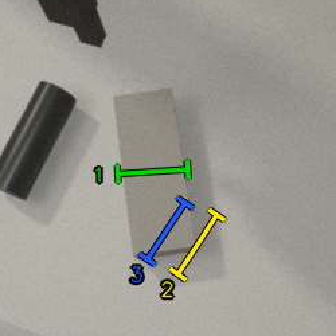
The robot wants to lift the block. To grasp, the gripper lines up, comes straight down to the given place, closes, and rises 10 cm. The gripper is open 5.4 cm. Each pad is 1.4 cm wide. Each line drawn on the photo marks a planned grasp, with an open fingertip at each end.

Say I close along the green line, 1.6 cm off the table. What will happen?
It's held firmly, and lifts cleanly.
